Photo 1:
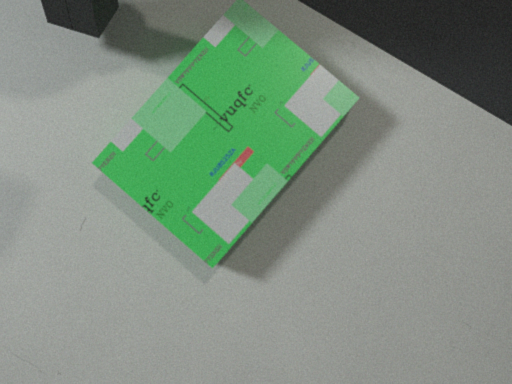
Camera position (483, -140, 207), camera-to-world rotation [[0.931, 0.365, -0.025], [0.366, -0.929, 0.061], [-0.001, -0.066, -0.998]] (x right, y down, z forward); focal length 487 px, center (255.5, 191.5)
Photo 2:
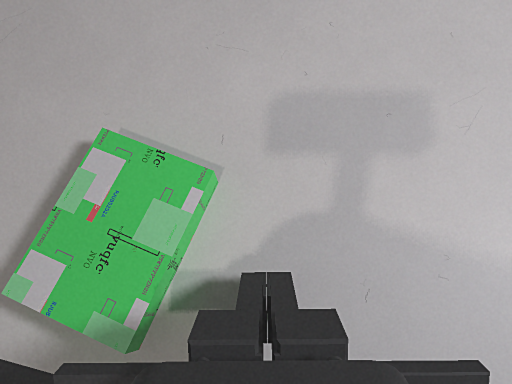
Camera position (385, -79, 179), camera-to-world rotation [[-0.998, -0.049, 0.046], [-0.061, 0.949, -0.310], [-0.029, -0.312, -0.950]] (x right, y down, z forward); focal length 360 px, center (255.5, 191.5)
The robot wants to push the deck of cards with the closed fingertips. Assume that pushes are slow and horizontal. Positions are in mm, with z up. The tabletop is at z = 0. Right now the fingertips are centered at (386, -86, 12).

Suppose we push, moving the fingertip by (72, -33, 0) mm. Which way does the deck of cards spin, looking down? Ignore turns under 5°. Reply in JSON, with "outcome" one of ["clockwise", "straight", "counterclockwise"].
{"outcome": "counterclockwise"}

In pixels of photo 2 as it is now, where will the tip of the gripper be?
(121, 214)

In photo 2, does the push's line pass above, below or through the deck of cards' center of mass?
Above it
